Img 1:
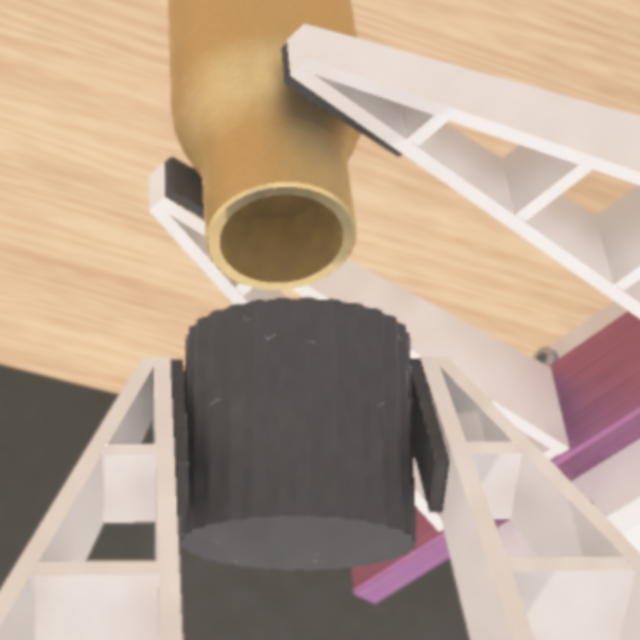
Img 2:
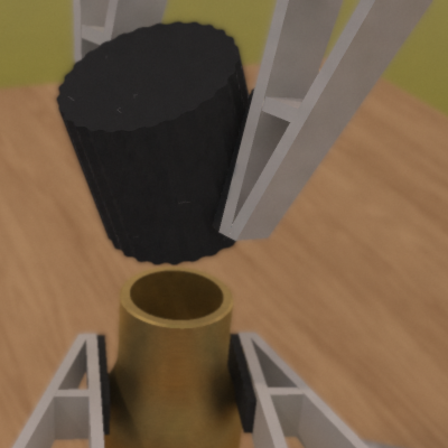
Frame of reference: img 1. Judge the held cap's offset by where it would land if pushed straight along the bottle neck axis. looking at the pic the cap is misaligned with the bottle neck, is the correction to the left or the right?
to the left
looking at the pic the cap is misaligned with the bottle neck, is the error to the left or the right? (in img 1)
to the right
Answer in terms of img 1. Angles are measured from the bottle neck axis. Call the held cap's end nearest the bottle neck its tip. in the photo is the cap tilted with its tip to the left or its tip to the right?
right
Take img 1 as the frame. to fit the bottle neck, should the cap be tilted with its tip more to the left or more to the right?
left
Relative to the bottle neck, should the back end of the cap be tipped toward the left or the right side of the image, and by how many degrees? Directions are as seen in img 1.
Toward the right side, 5 degrees
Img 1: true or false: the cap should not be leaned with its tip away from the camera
false
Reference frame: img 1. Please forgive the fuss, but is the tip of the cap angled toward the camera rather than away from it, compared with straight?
Yes
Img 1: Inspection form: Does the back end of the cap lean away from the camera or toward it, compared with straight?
The back end leans 20° away from the camera.
